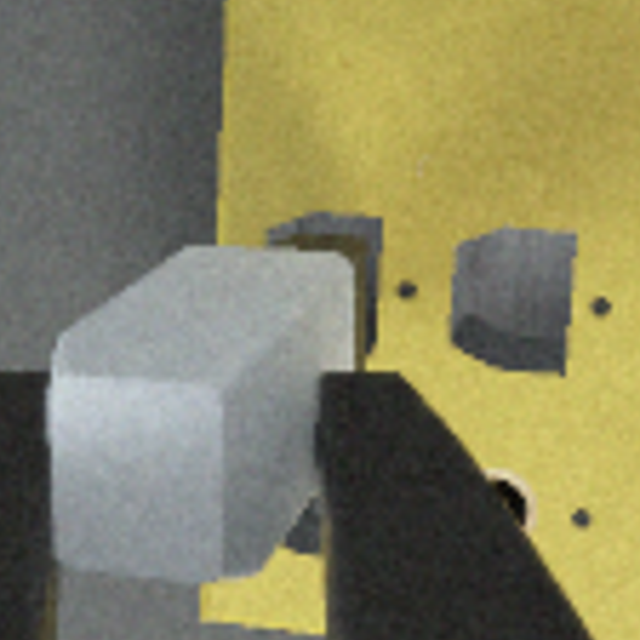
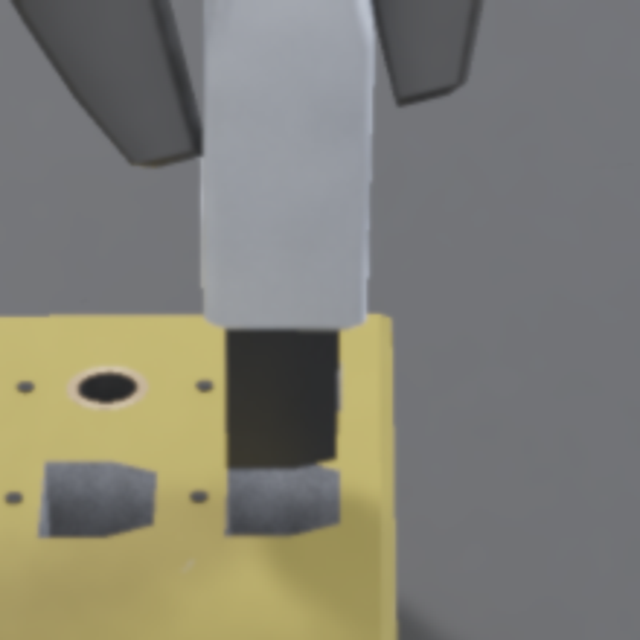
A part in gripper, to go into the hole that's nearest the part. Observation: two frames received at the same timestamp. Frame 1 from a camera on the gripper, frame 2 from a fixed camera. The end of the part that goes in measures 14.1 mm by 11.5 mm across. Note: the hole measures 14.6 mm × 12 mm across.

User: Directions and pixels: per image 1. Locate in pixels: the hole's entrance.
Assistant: (321, 283)
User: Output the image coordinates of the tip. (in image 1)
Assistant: (309, 303)
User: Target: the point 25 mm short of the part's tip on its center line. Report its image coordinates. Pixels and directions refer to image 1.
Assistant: (242, 370)
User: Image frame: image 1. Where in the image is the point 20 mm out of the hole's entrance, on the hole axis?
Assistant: (282, 321)
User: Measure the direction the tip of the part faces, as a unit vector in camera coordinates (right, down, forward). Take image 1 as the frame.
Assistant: [0.27, -0.23, 0.93]
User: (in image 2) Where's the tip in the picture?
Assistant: (280, 437)
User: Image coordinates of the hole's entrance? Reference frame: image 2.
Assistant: (283, 497)
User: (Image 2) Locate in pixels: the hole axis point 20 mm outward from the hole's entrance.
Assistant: (277, 333)
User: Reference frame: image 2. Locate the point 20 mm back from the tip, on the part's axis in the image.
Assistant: (283, 265)
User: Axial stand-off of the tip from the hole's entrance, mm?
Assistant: 7.0 mm
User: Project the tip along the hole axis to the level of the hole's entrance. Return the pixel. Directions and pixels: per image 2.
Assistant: (282, 493)
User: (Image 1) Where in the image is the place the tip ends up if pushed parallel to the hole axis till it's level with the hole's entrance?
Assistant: (322, 290)
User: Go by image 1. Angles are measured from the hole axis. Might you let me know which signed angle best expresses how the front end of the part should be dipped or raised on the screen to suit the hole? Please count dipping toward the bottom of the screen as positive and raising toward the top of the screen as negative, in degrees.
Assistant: +3°
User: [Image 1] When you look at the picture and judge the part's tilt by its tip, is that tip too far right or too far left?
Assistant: The tip is too far right.
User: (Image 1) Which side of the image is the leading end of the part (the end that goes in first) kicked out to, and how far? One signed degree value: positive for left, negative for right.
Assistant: -3°
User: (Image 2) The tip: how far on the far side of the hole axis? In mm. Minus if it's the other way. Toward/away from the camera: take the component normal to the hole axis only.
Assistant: +0.8
